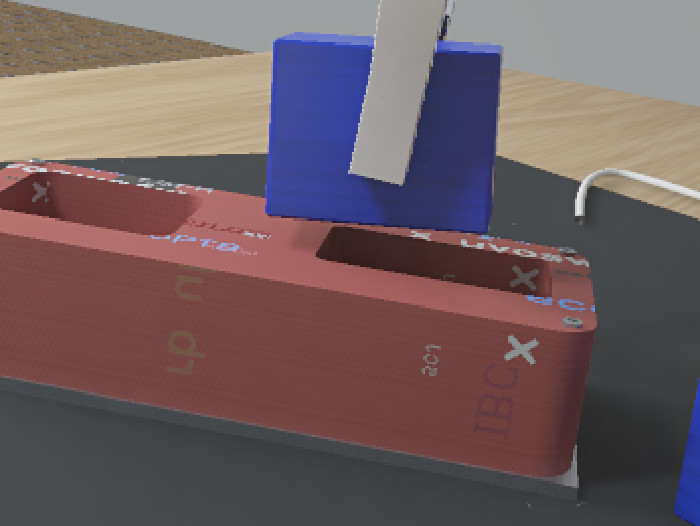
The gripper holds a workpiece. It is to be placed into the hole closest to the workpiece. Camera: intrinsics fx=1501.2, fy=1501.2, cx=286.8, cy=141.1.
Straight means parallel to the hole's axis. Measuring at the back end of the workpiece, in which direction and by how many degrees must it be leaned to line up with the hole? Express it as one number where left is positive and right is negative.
-5°

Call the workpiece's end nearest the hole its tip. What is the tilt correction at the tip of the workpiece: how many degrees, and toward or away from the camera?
3° away from the camera

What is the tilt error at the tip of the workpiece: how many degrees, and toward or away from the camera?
3° toward the camera

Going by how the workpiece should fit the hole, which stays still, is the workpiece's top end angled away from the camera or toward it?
The top end is angled 3 degrees away from the camera.

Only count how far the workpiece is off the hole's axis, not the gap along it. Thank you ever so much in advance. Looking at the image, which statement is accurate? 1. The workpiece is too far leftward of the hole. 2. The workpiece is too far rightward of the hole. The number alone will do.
1

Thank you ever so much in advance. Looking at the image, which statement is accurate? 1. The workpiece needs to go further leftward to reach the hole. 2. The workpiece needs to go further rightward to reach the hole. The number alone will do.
2

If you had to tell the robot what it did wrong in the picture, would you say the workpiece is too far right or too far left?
I'd say it's too far left.
